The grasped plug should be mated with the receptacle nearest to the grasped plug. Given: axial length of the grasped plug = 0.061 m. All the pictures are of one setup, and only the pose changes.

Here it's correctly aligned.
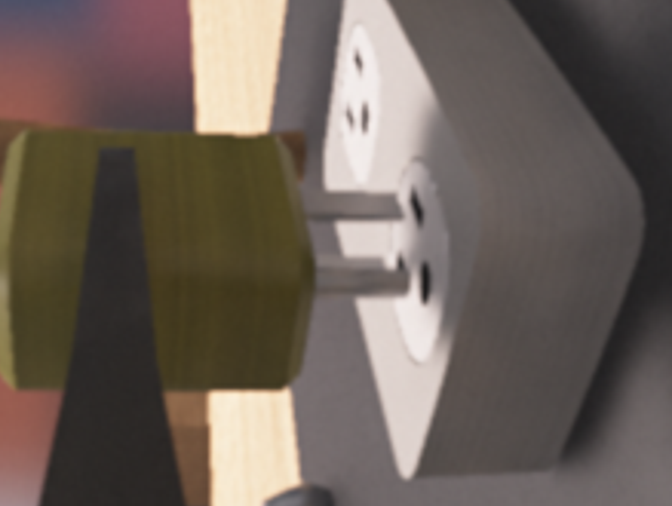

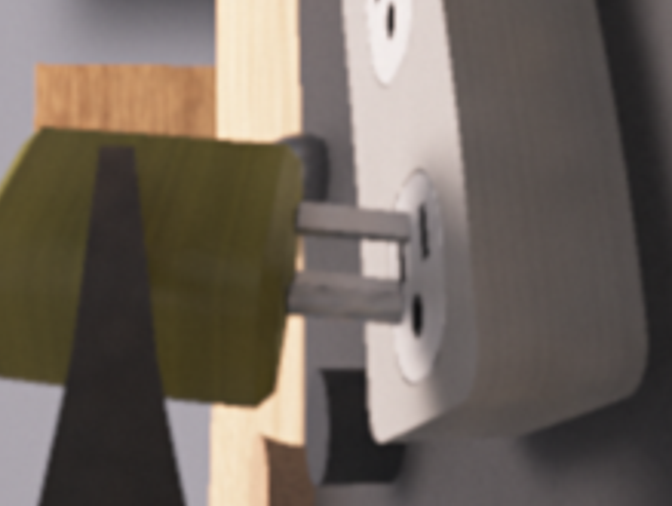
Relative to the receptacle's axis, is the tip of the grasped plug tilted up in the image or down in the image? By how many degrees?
down, 5°
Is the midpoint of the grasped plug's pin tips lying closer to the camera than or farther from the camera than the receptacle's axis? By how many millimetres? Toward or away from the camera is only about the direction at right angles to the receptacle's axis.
closer, 3 mm
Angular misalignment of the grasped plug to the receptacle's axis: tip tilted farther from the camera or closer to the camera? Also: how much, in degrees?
closer, 13°
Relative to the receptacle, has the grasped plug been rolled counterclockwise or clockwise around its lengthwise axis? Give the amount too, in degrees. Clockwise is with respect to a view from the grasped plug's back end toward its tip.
counterclockwise, 36°

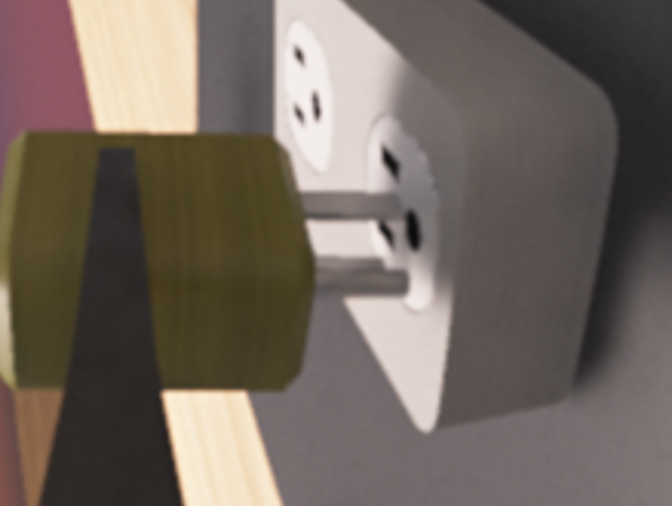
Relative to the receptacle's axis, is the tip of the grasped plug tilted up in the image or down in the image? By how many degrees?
down, 8°
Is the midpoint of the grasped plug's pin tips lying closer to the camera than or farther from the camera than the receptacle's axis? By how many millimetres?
closer, 3 mm
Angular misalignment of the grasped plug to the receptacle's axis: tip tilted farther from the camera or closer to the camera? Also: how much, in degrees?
closer, 5°
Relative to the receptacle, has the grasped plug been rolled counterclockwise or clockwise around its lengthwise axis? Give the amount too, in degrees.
clockwise, 7°

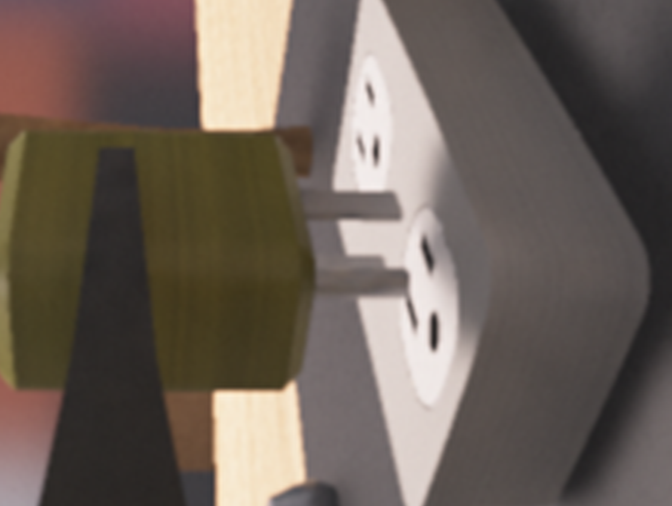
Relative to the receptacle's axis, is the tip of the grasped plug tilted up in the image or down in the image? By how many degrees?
0°
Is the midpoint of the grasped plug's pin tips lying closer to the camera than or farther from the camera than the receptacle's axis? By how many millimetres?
closer, 4 mm
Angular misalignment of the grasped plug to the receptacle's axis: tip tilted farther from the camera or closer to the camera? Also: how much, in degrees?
0°
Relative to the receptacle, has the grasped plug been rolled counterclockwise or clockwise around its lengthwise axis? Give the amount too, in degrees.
counterclockwise, 2°

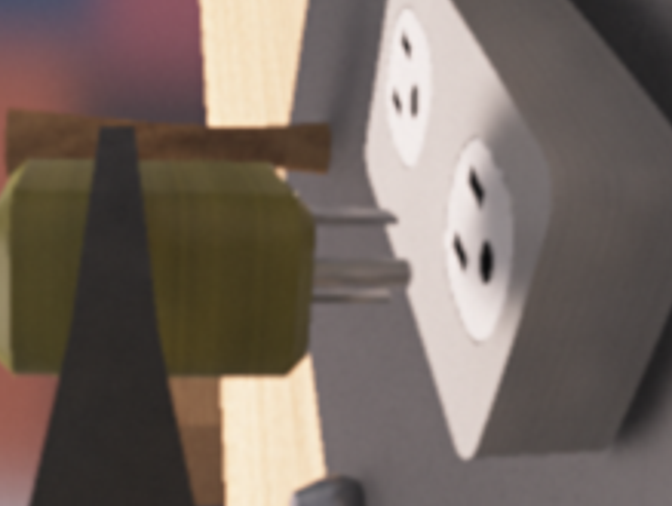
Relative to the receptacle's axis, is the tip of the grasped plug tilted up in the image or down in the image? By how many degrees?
0°
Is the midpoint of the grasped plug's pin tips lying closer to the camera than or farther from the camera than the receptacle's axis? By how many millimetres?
farther, 2 mm
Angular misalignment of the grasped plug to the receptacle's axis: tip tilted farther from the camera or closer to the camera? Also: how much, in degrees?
0°
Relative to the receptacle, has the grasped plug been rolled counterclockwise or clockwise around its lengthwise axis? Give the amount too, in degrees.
counterclockwise, 23°
